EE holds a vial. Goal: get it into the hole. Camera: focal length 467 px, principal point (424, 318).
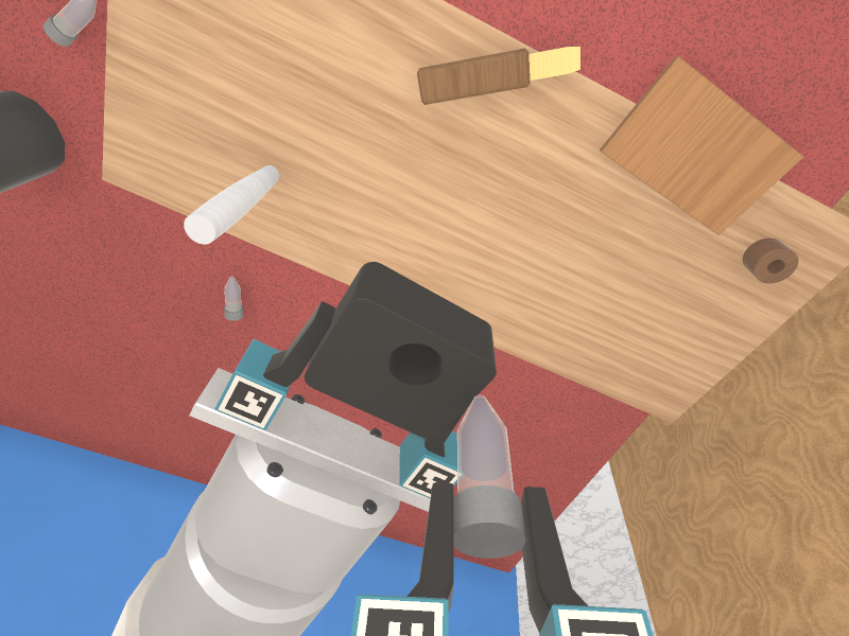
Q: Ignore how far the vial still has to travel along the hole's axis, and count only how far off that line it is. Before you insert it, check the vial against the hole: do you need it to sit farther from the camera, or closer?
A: Closer
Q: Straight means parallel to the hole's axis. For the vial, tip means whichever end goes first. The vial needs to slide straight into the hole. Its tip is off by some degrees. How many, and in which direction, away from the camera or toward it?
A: 2.8 degrees, toward the camera.
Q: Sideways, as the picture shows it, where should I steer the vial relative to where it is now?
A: Further left
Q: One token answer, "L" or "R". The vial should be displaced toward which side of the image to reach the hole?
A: L
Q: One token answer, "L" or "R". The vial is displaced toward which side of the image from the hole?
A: R
